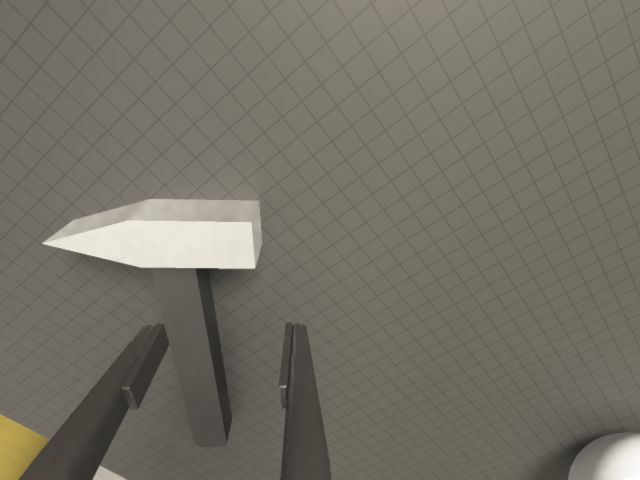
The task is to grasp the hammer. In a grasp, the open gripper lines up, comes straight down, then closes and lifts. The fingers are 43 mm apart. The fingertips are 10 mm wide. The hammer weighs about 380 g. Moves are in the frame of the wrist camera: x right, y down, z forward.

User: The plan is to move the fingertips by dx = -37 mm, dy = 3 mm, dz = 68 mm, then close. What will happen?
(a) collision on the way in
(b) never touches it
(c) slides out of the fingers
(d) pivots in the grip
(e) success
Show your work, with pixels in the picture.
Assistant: Open fingertips: (153, 307) and (231, 306)
Their height above the table: 9 mm
Way in: clear.
The fingers overlap it by 9 mm from their tips.
Width at the pads: 21 mm
Once gripped, the pads press on it head-on.
Weight: about 380 g
Center of mass: (180, 247), 40 mm horizontally from the middle of where it's gripped
The pads can hold that.
Answer: e
